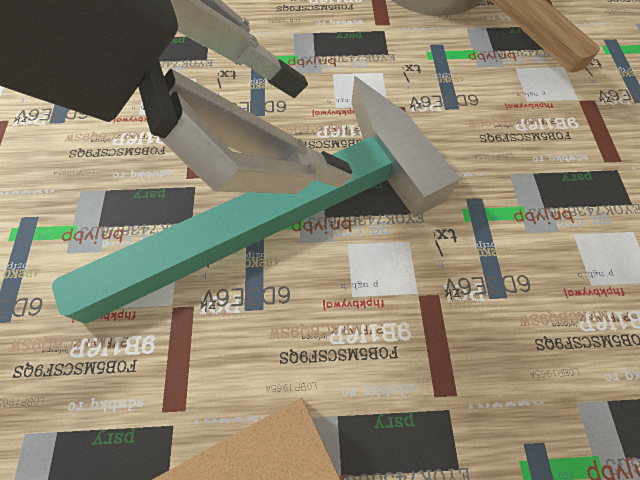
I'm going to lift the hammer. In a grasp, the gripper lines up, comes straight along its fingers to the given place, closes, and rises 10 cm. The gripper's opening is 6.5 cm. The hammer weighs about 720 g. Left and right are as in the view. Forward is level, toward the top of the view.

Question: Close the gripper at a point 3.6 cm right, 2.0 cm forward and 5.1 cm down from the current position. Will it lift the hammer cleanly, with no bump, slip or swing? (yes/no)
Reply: yes
